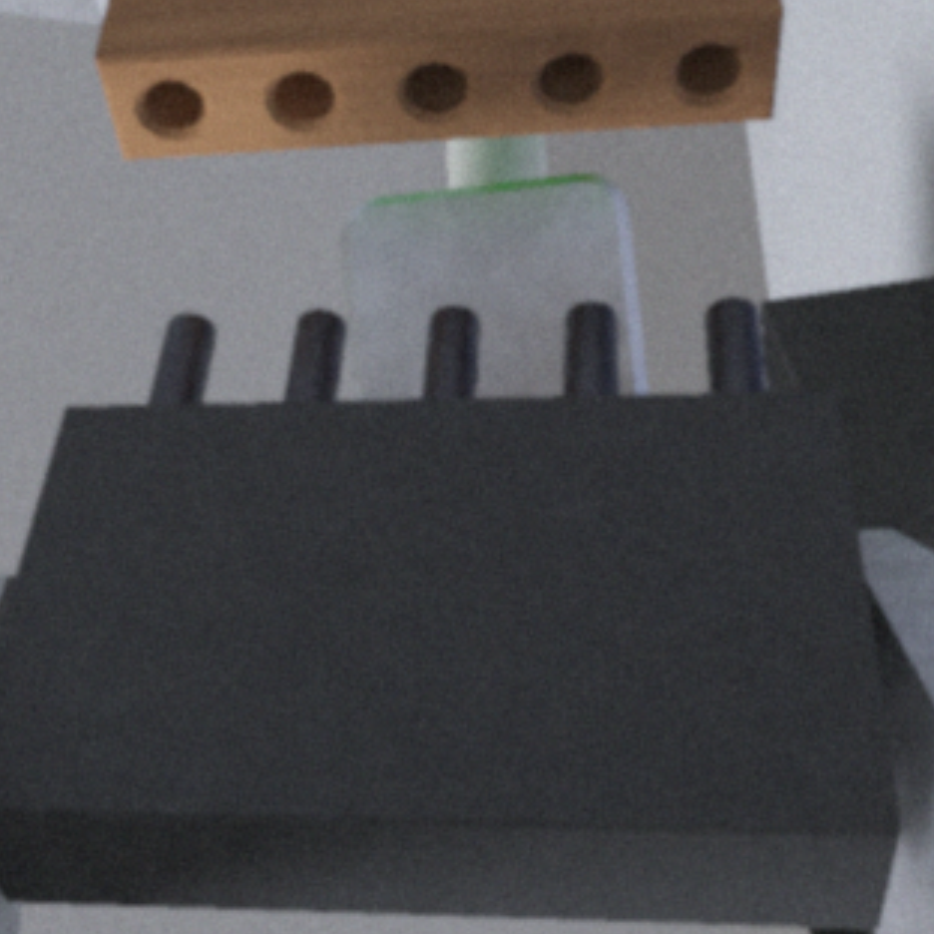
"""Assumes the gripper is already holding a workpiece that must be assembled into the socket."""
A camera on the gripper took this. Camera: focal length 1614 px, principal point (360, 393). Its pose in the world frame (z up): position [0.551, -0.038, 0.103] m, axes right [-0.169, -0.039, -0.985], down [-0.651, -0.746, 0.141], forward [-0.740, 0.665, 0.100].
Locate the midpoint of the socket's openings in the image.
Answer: (436, 93)

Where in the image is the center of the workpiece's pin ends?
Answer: (454, 323)

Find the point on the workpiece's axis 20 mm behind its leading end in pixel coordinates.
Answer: (433, 599)

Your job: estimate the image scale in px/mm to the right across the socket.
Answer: 16.8

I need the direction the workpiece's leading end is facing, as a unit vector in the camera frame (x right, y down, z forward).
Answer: [0.09, -0.73, 0.68]

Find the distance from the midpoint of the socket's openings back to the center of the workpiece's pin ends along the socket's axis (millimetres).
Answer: 10.8

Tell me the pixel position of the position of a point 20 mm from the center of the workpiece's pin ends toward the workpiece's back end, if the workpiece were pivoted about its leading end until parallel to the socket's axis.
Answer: (455, 608)

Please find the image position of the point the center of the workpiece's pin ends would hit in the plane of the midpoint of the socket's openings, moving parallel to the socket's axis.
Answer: (454, 200)

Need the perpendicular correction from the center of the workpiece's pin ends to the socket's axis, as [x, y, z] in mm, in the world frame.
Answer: [8.7, 0.0, 0.0]

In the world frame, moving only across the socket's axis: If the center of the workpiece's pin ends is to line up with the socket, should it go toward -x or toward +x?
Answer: +x

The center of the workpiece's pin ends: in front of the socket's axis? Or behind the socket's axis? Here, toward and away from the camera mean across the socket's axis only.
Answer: behind

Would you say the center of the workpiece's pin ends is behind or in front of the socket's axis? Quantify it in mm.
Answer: 8.6 mm behind

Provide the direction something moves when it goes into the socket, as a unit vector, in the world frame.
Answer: [0.00, 1.00, -0.08]

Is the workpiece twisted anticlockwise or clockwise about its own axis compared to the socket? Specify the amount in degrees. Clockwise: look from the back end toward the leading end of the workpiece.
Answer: 1° anticlockwise

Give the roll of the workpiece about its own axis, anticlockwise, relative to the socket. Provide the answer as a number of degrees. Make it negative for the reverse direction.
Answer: +1

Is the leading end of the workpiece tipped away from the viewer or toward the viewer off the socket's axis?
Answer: away

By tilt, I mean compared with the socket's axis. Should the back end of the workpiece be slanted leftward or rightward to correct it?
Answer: It should be slanted rightward.

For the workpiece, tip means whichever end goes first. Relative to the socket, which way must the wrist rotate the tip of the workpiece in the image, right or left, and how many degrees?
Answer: Left, 3 degrees

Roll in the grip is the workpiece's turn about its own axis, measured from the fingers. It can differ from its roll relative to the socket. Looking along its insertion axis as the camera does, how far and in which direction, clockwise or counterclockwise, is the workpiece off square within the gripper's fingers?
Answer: It's 4° counterclockwise off square in the fingers.
